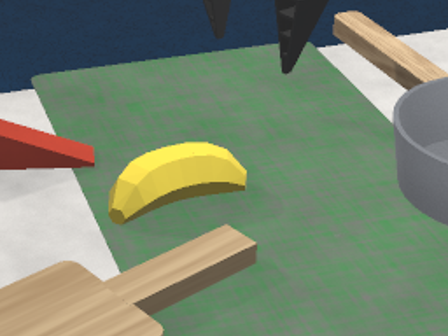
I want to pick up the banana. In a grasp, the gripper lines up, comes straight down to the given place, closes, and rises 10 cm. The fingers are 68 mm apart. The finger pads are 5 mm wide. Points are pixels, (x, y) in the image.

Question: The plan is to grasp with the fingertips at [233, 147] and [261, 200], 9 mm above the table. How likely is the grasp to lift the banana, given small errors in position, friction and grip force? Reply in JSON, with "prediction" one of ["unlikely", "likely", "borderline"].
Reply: {"prediction": "unlikely"}
